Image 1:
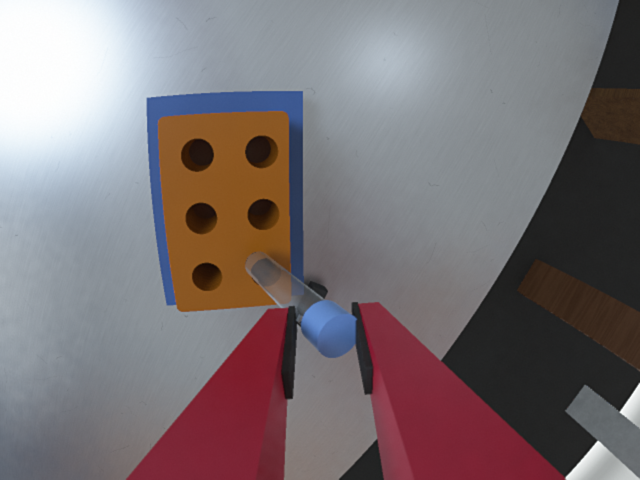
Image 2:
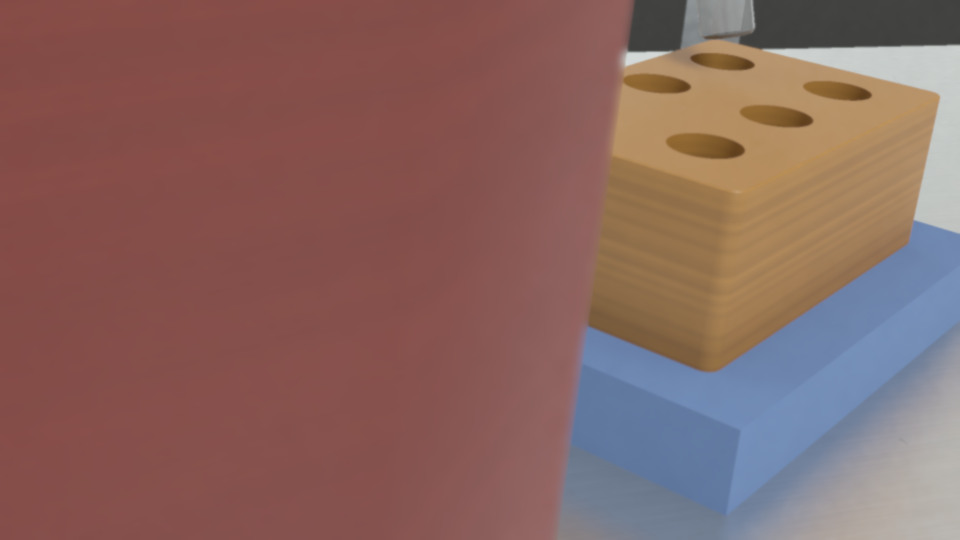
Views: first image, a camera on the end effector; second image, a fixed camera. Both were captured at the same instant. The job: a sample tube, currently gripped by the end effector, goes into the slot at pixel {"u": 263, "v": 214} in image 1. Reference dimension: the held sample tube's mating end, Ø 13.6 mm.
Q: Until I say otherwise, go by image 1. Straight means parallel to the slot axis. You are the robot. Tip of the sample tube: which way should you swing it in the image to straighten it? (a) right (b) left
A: a

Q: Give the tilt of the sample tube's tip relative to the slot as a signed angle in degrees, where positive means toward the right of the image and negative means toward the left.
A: -15°

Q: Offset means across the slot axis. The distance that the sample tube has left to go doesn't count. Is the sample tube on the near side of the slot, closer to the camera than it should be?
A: No

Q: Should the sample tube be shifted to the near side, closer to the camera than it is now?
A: Yes

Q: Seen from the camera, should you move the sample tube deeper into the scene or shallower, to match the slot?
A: Shallower

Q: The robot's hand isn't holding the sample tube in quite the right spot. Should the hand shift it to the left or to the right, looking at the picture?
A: It should shift it to the right.
